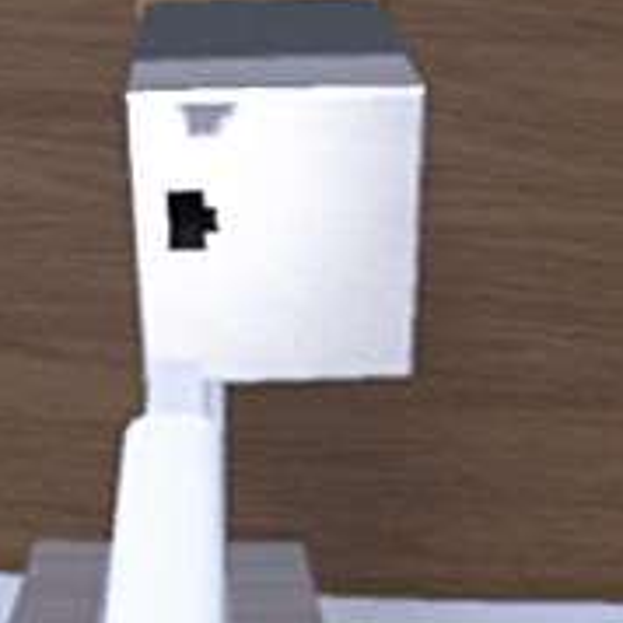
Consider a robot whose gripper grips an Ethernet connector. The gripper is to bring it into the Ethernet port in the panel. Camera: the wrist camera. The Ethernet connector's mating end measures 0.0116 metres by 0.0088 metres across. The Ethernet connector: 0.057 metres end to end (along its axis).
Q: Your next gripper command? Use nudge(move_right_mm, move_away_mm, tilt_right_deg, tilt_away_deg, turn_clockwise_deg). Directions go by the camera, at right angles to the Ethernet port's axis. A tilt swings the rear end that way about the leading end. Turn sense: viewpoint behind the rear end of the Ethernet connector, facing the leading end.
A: nudge(0.1, 0.1, 0, -1, -2)
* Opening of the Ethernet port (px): (186, 220)
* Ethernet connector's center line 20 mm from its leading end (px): (174, 492)
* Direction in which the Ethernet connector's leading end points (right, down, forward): [0.00, -0.47, 0.88]
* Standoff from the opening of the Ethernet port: 56.8 mm
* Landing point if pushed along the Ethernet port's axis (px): (185, 219)
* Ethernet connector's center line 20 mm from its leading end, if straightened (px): (175, 489)
